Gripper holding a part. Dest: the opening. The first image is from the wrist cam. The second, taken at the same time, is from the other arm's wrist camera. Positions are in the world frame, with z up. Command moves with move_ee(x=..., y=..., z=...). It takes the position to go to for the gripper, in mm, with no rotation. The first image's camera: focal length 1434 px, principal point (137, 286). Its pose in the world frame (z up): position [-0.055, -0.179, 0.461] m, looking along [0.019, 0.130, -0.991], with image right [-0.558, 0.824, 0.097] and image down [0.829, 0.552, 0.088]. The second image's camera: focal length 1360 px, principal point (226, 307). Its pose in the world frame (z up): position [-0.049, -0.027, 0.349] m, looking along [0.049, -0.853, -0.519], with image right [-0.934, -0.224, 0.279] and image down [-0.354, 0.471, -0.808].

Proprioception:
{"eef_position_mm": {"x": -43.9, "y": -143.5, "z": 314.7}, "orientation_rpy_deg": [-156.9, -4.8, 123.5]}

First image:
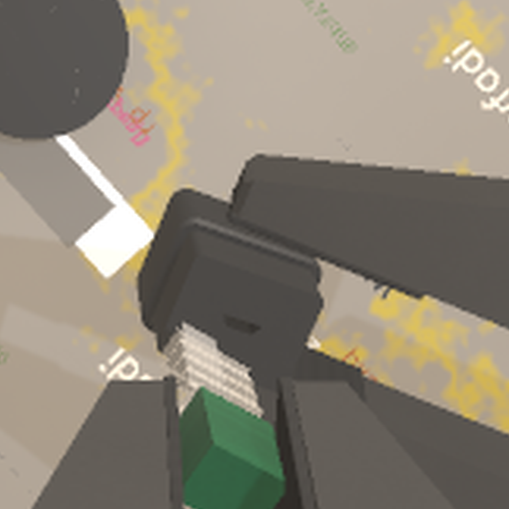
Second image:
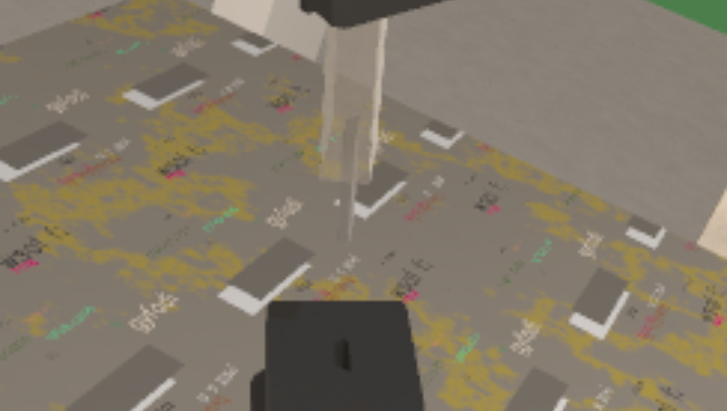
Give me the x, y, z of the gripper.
{"x": -43.9, "y": -143.5, "z": 314.7}
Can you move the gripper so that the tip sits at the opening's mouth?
move_ee(x=-47.9, y=-137.5, z=305.0)
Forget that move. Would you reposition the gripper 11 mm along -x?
move_ee(x=-54.9, y=-143.5, z=314.7)
